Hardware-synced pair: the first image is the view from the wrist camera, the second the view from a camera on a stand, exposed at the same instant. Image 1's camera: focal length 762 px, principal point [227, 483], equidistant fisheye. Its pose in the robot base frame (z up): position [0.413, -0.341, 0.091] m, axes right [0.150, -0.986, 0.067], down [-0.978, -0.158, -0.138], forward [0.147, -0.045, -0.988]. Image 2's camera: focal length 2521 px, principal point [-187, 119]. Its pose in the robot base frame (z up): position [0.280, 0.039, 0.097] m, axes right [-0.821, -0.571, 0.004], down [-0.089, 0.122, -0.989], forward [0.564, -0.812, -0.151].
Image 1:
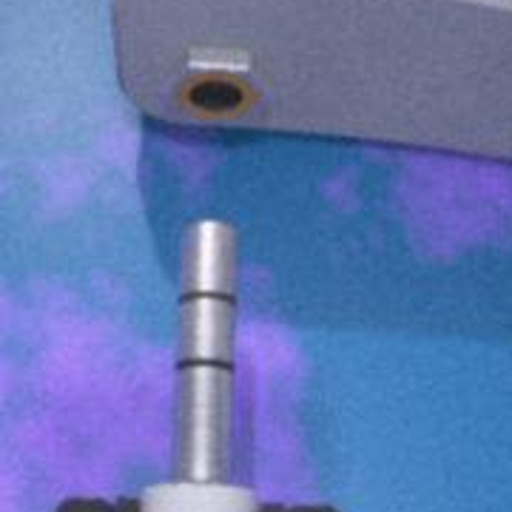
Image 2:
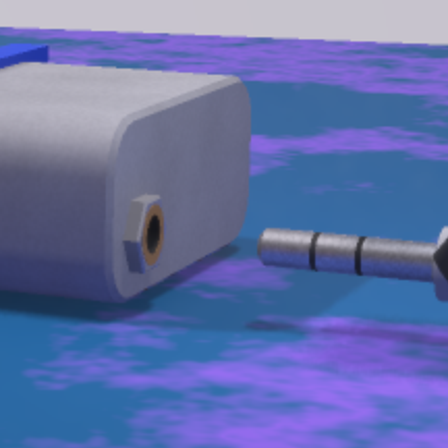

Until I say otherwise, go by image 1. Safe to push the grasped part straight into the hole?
Yes. It's lined up and straight, so push it straight in.

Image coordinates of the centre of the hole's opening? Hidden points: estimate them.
[215, 96]

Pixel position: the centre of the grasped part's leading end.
[210, 228]

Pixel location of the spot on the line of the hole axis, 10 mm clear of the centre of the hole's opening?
[213, 162]

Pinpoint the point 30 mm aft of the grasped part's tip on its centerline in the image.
[200, 492]

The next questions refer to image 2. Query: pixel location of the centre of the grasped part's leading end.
[261, 246]

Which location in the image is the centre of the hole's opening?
[153, 234]

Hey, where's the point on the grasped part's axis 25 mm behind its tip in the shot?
[412, 260]

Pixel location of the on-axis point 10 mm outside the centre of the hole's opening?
[210, 240]

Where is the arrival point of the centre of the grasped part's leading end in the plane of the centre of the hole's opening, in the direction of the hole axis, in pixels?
[153, 235]

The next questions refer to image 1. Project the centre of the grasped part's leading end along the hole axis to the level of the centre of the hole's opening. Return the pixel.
[215, 97]

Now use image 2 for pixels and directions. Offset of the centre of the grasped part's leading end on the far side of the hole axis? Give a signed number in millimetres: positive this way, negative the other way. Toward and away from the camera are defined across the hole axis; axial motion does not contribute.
0.0
